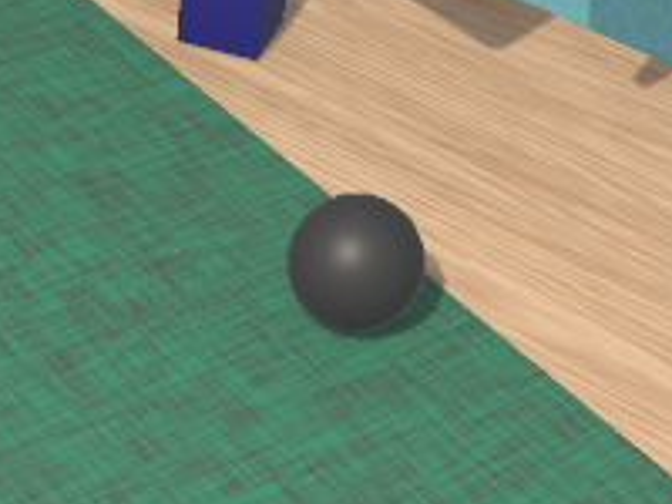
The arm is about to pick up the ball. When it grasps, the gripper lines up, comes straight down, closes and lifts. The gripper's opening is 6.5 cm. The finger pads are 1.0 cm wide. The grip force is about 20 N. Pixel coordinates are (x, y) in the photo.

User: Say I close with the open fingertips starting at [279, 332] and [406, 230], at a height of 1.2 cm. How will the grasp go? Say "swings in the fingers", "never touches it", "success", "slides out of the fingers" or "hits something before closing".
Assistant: success
